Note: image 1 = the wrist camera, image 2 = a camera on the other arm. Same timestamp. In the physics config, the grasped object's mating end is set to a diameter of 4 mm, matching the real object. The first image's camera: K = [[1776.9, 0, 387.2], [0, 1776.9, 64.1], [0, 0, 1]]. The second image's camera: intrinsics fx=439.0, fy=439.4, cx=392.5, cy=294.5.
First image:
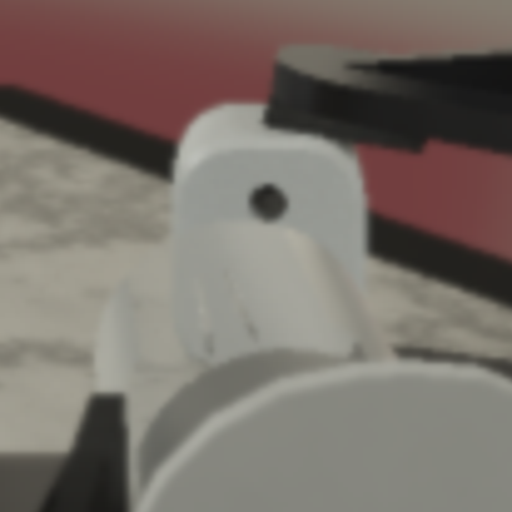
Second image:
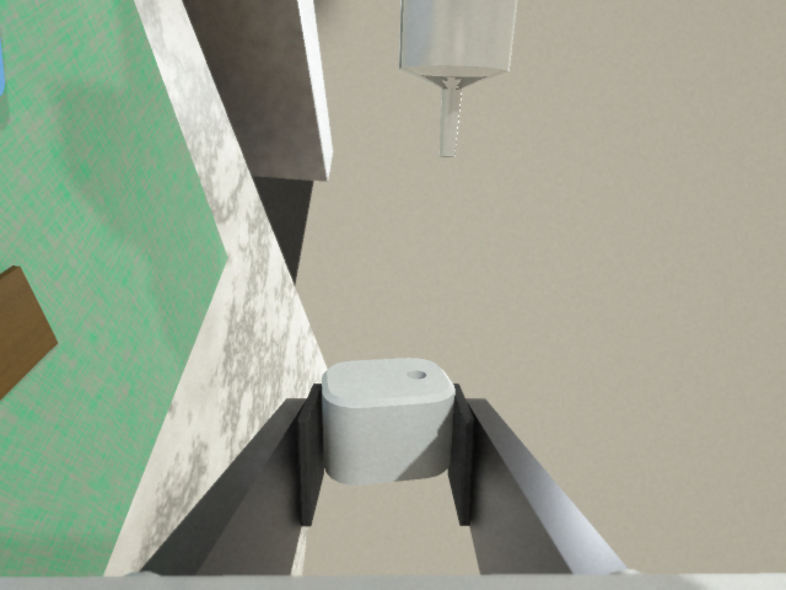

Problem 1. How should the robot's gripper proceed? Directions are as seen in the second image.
Swing the grasped object's back end 8 degrees away from the camera, pivoting on its tip. Move the grasped object 4 mm left and 6 mm toward the camera. Then guide it straight in.
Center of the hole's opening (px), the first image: (267, 203)
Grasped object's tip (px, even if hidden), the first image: (214, 286)
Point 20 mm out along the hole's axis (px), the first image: (267, 257)
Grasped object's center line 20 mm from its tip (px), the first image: (241, 373)
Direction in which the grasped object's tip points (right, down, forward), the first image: [-0.20, -0.21, 0.96]
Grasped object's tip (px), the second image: (446, 156)
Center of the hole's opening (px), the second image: (416, 374)
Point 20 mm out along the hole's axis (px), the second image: (419, 287)
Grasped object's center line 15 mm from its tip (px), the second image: (452, 76)
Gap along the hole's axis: 47 mm
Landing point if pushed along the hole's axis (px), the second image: (436, 365)
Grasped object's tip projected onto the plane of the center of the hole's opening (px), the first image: (227, 152)

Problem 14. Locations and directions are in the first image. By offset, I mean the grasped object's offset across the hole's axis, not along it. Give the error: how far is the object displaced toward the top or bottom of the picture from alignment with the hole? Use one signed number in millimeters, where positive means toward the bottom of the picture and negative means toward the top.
-6 mm
